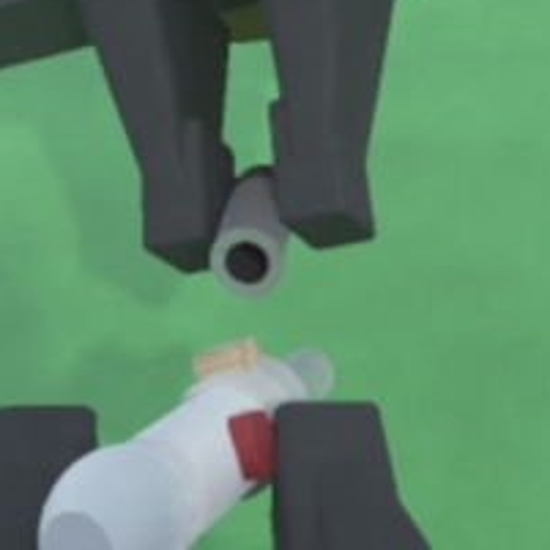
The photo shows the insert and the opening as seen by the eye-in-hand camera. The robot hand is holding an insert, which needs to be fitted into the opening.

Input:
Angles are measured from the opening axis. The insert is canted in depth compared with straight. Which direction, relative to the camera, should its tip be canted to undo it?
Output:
Toward the camera
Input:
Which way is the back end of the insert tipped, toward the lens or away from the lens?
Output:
Toward the lens
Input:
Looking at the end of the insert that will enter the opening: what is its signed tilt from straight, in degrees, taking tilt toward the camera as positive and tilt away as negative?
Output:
-13°
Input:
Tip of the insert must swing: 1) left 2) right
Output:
1
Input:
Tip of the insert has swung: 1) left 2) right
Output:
2
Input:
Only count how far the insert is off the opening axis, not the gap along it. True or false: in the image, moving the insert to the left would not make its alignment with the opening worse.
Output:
True
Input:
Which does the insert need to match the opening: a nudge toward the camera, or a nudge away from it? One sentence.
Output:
It needs a nudge toward the camera.
